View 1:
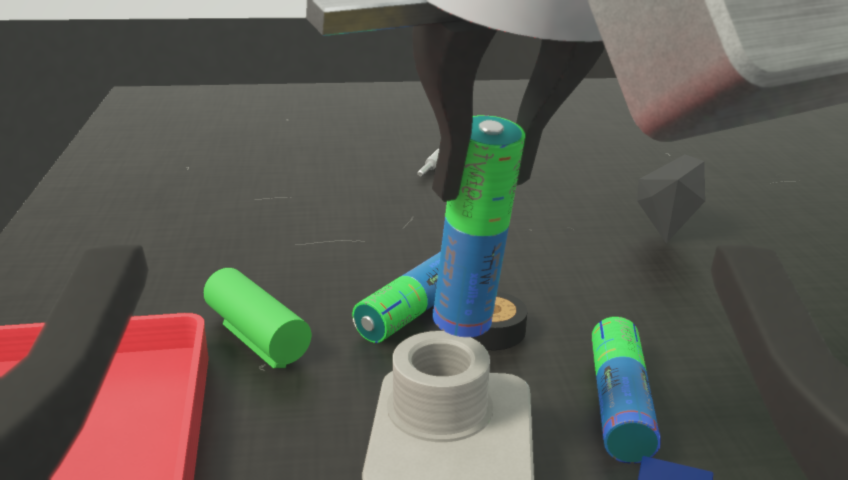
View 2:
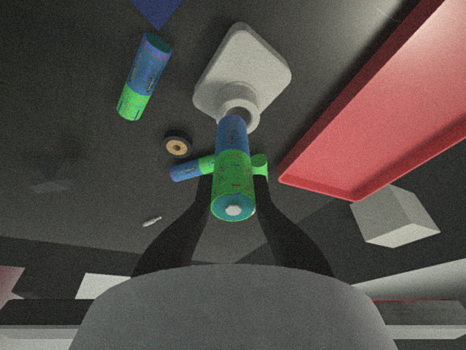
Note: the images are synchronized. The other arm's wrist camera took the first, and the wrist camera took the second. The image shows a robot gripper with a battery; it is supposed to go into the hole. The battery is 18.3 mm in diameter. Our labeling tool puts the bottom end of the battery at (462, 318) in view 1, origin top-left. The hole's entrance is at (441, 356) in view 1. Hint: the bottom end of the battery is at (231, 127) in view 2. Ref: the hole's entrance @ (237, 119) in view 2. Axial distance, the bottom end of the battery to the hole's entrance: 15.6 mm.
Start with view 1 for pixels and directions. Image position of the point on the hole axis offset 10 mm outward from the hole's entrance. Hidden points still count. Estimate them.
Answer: (442, 330)
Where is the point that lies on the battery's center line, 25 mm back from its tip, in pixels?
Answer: (472, 252)
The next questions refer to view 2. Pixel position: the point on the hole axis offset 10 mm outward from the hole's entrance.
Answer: (238, 128)
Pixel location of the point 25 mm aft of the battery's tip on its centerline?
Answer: (232, 150)
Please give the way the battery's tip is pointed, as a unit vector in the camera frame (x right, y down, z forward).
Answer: [-0.01, -0.66, 0.75]
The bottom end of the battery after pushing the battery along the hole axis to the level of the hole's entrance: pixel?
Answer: (231, 113)
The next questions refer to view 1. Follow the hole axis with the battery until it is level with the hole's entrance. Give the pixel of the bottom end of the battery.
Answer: (460, 360)
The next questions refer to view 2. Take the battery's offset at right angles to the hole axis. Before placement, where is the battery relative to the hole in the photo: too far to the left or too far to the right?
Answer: It's too far to the left.
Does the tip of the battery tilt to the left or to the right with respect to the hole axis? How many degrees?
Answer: 0.5° left
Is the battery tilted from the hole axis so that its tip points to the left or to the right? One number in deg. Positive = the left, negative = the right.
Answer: 0.5
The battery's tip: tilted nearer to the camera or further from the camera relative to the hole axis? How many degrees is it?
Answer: 9.1° further
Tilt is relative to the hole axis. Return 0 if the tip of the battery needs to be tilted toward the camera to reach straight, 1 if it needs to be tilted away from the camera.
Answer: 0
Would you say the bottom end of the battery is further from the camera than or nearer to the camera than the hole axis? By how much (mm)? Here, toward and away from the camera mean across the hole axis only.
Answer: 5.0 mm nearer
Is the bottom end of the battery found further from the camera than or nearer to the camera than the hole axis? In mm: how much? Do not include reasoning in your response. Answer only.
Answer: 5.0 mm nearer
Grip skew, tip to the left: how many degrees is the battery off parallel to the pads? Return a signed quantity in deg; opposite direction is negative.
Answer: 0.7
